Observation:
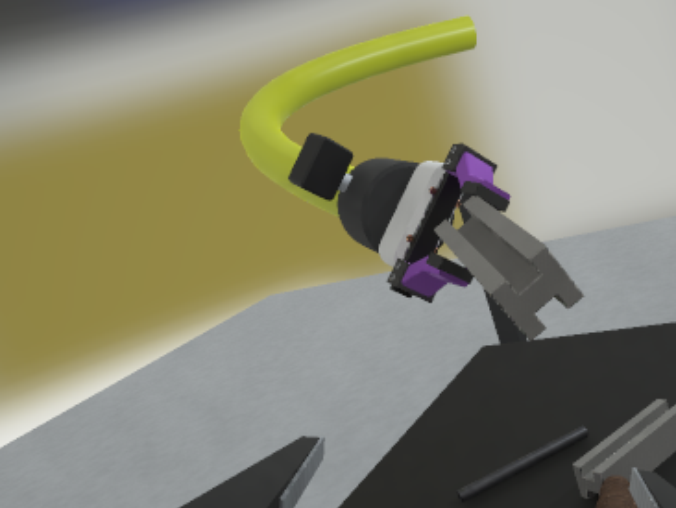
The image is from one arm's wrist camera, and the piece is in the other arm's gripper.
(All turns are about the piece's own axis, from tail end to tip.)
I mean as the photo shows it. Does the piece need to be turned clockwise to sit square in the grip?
No

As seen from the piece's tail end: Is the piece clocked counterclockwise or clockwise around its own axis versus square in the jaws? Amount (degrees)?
Counterclockwise, 21°
